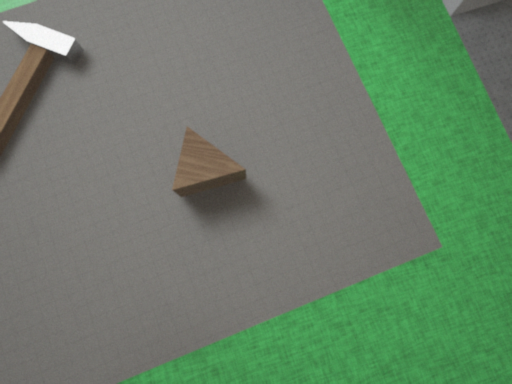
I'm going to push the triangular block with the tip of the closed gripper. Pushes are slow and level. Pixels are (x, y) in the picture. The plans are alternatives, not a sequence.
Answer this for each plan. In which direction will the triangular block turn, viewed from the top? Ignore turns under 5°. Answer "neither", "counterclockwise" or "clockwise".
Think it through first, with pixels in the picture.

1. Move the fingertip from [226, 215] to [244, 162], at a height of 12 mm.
Center of mass: [204, 166]
Looking along the push, its line passes 37 mm right of the center of mass.
Pushing on the right turns it counterclockwise.
Answer: counterclockwise

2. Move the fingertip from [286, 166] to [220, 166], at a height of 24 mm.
Center of mass: [204, 166]
The line of the push goes through the center of mass.
The fingertip meets that side 53° from head-on, so it slides along it, and the force ends up left of the center of mass.
That turns it clockwise.
Answer: clockwise

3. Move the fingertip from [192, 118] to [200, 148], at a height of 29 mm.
Center of mass: [204, 166]
Looking along the push, its line passes 2 mm left of the center of mass.
The fingertip meets that side 54° from head-on, so it slides along it, and the force ends up right of the center of mass.
That turns it counterclockwise.
Answer: counterclockwise

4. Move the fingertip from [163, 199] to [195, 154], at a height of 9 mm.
Center of mass: [204, 166]
Looking along the push, its line passes 20 mm left of the center of mass.
Pushing on the left turns it clockwise.
Answer: clockwise

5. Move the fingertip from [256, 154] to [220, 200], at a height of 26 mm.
Center of mass: [204, 166]
Looking along the push, its line passes 36 mm left of the center of mass.
Pushing on the left turns it clockwise.
Answer: clockwise
